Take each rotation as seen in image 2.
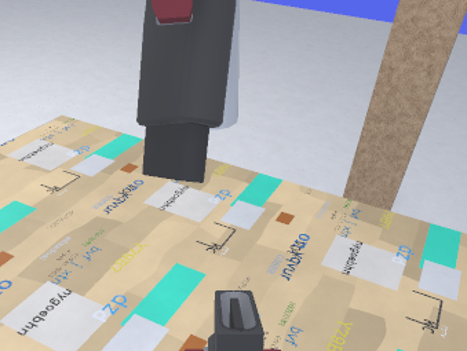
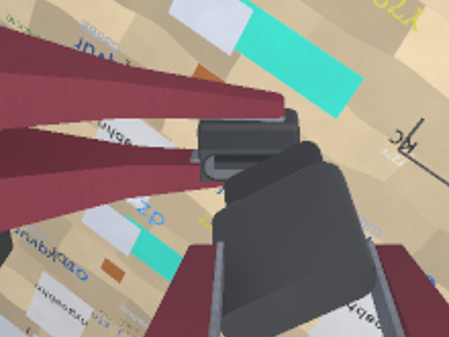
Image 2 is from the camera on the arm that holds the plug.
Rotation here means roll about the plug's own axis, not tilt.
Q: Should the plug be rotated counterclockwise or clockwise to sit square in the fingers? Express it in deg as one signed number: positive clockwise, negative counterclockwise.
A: 29
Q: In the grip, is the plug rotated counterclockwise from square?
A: yes
